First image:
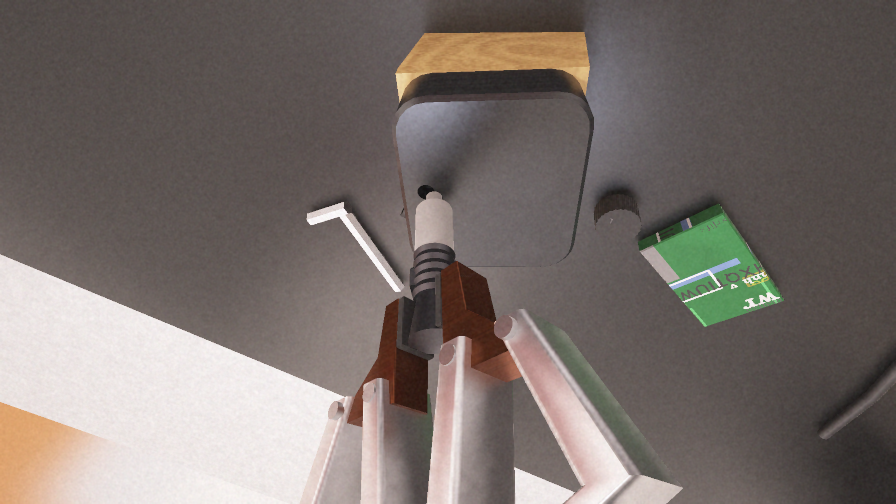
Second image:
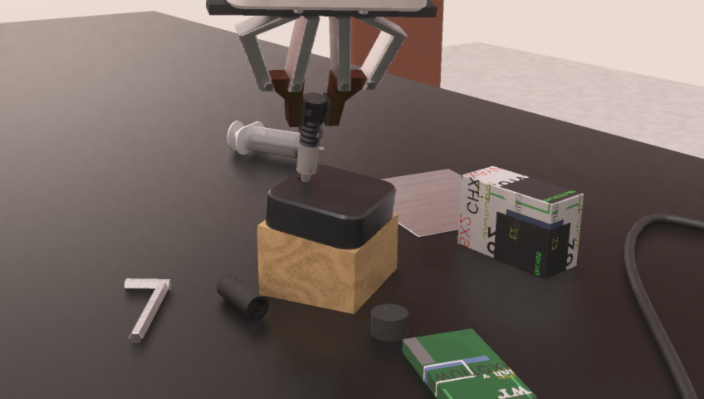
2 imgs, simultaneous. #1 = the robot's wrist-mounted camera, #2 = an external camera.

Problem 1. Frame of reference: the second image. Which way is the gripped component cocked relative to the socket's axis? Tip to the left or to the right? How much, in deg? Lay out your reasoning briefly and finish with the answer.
Tip at [305, 179]
50 mm back along its center line: [314, 101]
If it were straight, that would be at [313, 96]
The difference has a component of 1.2 px to the right
At about 1.82 px/mm, that's 1.2 / 1.82 = 0.7 mm
Its rear end leans asin(0.7 / 50) = 1° that way, so its tip points to the left
Answer: left, 1°
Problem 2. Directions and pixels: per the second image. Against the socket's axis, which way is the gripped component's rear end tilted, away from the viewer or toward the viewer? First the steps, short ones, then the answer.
Tip at [305, 179]
50 mm back along its center line: [314, 101]
If it were straight, that would be at [313, 96]
The difference has a component of 4.4 px toward the viewer
At about 0.5 px/mm, that's 4.4 / 0.5 = 8.8 mm
Its rear end leans asin(8.8 / 50) = 10° that way, so its tip points away from the viewer
Answer: toward
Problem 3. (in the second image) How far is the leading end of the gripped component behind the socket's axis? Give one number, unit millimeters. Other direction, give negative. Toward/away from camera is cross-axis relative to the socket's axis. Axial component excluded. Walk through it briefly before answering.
The second image: tip at [305, 179], socket at [302, 178]
The first image: tip at [434, 197], socket at [426, 192]
Let g be the gap along the axis, d the offset away from the second image's camera, and s the offset to the right in the second image
s ≈ 1.6 mm
In the second image it looks -0.4 mm out along the axis: 0.93 g + 0.36 d = -0.4
In the first image it looks 1.1 mm out along the axis: 0.57 g - 0.64 d - 0.52 s = 1.1
Solving: g = 0.5 mm, d = -2.5 mm
Answer: -2.5
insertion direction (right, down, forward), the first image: [0.06, -0.67, 0.74]
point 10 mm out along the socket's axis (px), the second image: [304, 162]
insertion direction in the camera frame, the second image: [-0.11, 0.92, 0.38]
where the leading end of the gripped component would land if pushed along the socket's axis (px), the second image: [305, 180]
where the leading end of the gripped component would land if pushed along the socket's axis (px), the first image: [434, 196]
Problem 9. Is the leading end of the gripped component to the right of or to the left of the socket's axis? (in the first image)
right
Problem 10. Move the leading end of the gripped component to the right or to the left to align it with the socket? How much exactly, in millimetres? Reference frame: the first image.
left, 2.8 mm
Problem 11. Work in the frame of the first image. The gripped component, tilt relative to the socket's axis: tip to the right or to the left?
left
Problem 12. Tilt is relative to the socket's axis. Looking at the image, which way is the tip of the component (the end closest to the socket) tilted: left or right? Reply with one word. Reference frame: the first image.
left
